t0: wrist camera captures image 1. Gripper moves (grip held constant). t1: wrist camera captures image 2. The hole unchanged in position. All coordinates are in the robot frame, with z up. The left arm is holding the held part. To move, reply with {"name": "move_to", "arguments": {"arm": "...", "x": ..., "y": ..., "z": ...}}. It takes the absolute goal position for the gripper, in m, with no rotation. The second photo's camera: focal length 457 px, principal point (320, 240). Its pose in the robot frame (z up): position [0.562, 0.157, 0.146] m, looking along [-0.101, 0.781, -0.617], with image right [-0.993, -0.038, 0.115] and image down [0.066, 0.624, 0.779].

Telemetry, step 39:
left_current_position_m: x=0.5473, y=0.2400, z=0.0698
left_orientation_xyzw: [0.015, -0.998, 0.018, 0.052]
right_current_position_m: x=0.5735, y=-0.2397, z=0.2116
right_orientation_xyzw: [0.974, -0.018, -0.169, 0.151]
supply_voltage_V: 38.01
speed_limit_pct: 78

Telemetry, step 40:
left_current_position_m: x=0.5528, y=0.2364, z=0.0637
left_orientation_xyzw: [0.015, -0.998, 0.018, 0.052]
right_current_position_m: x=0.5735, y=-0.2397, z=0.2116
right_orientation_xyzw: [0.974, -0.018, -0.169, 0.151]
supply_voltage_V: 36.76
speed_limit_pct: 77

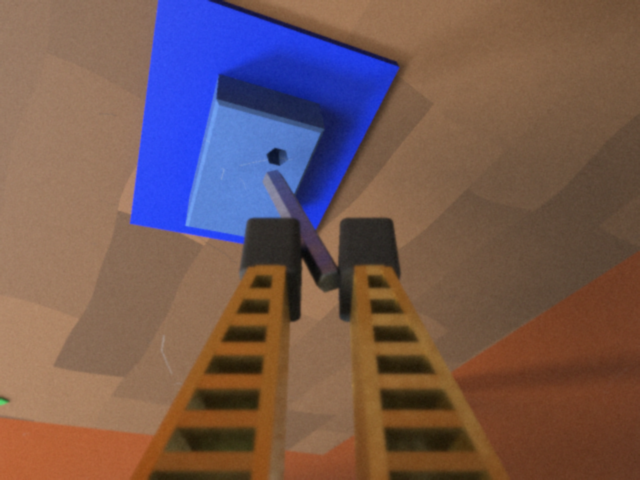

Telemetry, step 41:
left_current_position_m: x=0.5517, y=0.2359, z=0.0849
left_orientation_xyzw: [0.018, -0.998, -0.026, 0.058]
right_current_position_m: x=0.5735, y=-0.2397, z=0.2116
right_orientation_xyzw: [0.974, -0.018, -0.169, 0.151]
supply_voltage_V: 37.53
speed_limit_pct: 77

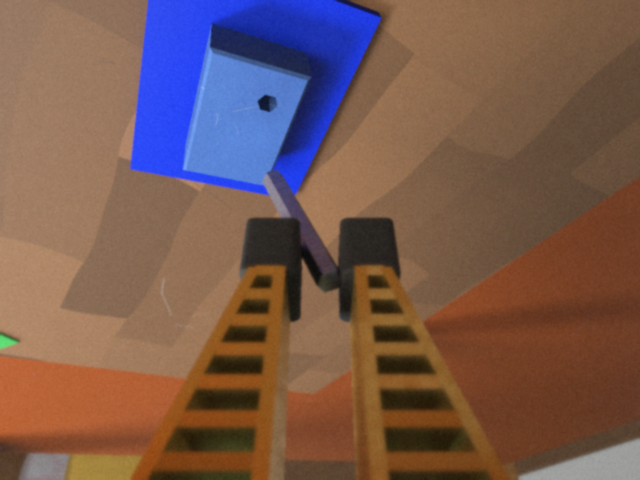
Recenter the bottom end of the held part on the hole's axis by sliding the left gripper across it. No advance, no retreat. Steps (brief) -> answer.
Now at x=0.5517, y=0.2359, z=0.0849
Move by x=-0.0002, y=0.0001, z=0.0000
x: 0.5517 - 0.0002 = 0.5515
y: 0.2359 + 0.0001 = 0.2360
z: 0.0849 + 0.0000 = 0.0849
So: {"name": "move_to", "arguments": {"arm": "left", "x": 0.5515, "y": 0.2360, "z": 0.0849}}
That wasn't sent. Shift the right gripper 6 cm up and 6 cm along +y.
{"name": "move_to", "arguments": {"arm": "right", "x": 0.5735, "y": -0.1797, "z": 0.2716}}
